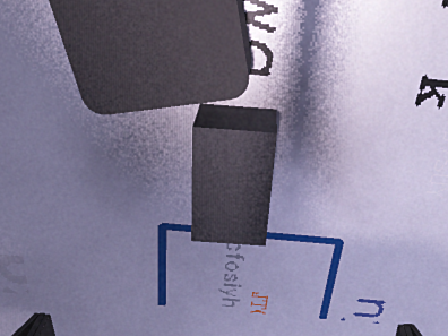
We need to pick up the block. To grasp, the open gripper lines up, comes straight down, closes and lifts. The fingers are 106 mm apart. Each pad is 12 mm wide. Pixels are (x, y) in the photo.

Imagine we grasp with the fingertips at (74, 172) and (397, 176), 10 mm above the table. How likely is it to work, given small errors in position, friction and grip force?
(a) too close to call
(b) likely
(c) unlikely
b
